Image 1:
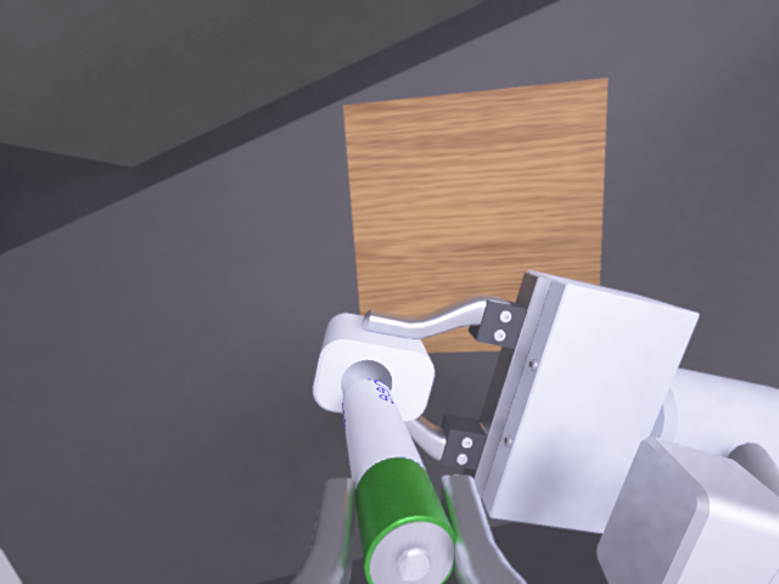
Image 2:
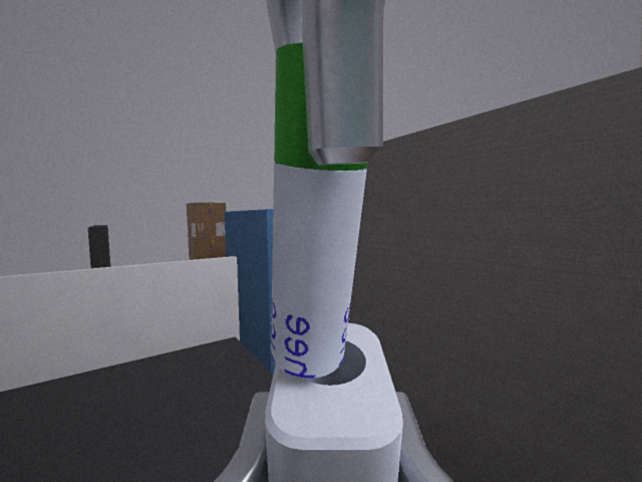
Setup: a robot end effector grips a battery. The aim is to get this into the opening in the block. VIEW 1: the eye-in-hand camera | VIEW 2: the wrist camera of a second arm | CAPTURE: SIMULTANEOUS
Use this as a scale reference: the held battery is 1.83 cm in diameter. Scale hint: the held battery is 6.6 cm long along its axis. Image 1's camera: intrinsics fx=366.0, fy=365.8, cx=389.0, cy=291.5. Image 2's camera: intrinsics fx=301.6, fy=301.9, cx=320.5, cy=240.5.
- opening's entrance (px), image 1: (366, 384)
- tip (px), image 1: (367, 402)
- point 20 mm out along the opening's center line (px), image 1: (368, 413)
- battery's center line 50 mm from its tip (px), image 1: (396, 503)
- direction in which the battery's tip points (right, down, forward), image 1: [-0.19, -0.17, 0.97]
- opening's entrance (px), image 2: (329, 358)
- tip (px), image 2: (307, 351)
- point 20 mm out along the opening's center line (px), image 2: (329, 287)
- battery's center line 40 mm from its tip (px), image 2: (318, 194)
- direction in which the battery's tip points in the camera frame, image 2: [-0.07, 0.93, 0.35]
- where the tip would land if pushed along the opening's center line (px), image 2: (307, 362)
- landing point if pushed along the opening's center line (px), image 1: (367, 398)
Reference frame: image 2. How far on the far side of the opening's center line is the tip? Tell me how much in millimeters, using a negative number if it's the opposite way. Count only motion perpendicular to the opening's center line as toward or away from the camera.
-1.3
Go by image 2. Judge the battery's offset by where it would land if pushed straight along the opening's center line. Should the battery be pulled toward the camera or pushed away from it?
pushed
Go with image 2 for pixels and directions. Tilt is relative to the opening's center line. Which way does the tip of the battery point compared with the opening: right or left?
Left
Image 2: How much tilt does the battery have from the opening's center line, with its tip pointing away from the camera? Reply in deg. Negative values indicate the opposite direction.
5
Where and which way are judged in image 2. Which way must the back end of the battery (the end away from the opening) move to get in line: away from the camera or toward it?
Away from the camera
